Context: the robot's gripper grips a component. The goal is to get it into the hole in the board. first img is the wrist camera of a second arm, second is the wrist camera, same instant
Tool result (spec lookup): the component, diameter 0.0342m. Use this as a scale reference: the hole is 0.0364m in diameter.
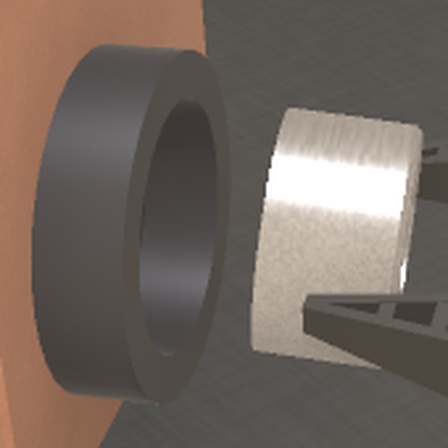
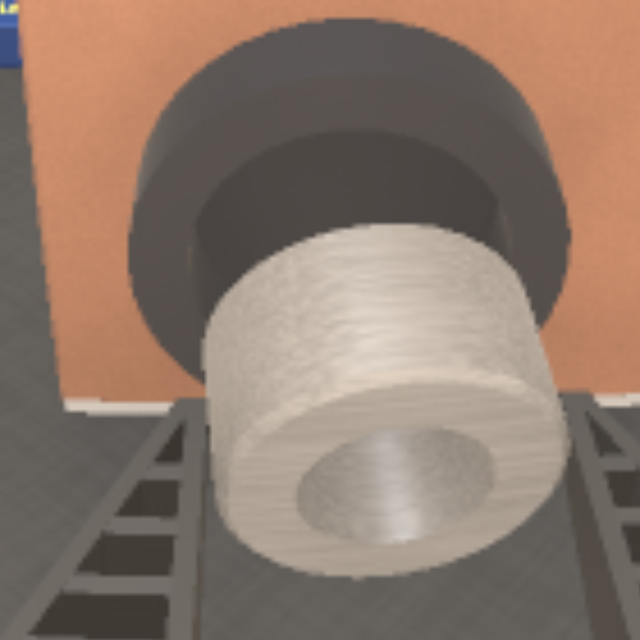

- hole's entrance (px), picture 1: (180, 226)

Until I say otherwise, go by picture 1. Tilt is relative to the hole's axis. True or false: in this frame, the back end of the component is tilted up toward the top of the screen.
False

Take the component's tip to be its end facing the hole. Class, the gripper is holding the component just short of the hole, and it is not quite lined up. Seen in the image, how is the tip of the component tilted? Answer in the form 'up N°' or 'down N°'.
up 3.3°
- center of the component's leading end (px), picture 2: (367, 342)
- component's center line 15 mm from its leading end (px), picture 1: (379, 244)
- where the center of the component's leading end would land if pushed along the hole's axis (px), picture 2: (361, 265)
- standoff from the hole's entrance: 13.0 mm
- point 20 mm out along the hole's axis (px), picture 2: (359, 388)

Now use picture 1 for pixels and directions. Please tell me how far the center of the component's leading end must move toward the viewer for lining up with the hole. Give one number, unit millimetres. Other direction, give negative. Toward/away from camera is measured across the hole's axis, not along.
1.0

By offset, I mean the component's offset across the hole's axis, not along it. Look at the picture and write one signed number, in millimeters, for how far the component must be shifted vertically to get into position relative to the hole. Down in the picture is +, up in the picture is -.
+0.8 mm
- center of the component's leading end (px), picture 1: (272, 228)

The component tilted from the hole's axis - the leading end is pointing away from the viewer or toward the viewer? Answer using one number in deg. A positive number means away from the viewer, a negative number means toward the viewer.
-8.8

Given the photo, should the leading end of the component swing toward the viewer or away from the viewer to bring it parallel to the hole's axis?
away
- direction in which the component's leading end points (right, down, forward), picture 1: [-0.99, -0.14, 0.05]
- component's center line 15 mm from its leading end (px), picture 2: (390, 456)
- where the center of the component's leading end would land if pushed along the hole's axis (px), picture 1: (183, 221)
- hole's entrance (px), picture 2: (350, 266)
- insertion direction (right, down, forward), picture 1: [-0.98, -0.08, 0.20]
